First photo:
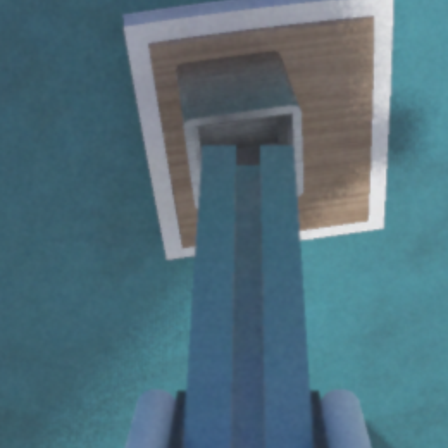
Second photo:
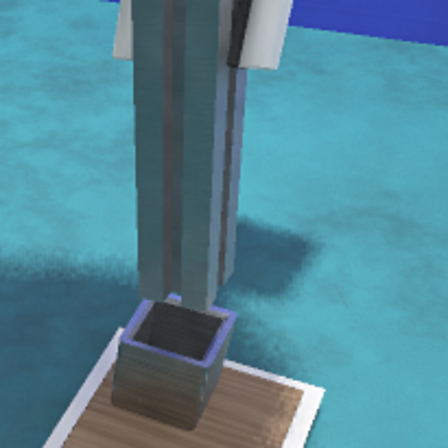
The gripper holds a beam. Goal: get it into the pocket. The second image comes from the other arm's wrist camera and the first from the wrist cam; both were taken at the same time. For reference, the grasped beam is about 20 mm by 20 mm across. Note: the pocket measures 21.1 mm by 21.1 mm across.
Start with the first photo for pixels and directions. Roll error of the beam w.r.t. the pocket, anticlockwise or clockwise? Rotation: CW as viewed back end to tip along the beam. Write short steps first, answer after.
Across its tip, its midline runs from (203, 180) to (292, 180)
Matched to the pocket, that would run from (204, 183) to (292, 178)
So it's rolled about 4° clockwise
So: clockwise
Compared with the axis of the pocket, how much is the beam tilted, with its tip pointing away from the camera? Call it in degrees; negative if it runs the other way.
-1
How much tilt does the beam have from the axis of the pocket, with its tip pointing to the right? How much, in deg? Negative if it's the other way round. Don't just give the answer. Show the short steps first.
Tip at (248, 180)
50 mm back along its center line: (248, 358)
If it were straight, that would be at (286, 349)
The difference has a component of 39.6 px to the left
At about 5.5 px/mm, that's 39.6 / 5.5 = 7.2 mm
Its back end leans asin(7.2 / 50) = 8° that way, so its tip points to the right
So: 8
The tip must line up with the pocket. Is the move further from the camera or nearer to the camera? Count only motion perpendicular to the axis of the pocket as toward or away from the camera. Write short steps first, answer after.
The first photo: tip at (248, 180), pocket at (246, 159)
The second photo: tip at (186, 284), pocket at (178, 326)
Let g be the gap along the axis, d the offset away from the first photo's camera, and s the offset to the right in the first photo
s ≈ -0.7 mm
In the first photo it looks 4.7 mm out along the axis: 0.6 g + 0.8 d = 4.7
In the second photo it looks 12.1 mm out along the axis: 0.77 g - 0.63 d - 0.06 s = 12.1
Solving: g = 12.7 mm, d = -3.6 mm
So: further
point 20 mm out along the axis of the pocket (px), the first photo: (258, 212)
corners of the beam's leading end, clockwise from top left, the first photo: (202, 145), (294, 145), (290, 213), (205, 213)
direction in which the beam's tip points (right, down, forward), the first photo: [0.00, -0.73, 0.68]
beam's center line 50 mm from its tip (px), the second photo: (189, 119)
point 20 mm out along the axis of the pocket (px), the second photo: (190, 271)
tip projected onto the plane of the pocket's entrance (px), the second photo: (179, 318)
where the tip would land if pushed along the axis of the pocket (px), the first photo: (240, 148)
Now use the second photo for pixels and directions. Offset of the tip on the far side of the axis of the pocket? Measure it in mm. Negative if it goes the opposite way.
3.7
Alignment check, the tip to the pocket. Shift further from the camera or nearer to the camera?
nearer
